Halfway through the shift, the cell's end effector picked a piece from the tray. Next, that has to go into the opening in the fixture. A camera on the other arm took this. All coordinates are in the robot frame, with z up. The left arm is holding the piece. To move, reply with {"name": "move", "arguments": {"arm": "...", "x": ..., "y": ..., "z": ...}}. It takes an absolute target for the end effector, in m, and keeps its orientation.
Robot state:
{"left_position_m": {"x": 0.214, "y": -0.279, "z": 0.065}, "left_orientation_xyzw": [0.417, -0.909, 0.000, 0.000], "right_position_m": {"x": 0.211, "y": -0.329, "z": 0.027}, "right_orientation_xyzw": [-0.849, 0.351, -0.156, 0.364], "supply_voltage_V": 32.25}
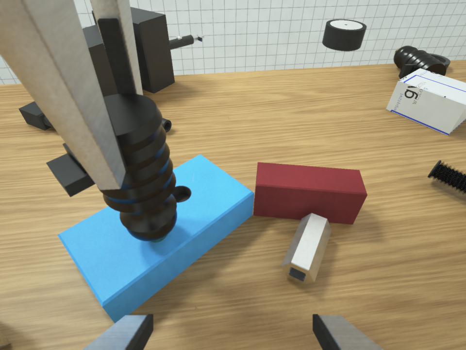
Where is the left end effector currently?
{"x": 0.214, "y": -0.279, "z": 0.065}
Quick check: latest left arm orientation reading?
[0.417, -0.909, 0.000, 0.000]
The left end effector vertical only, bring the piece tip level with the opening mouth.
{"name": "move", "arguments": {"arm": "left", "x": 0.214, "y": -0.279, "z": 0.065}}
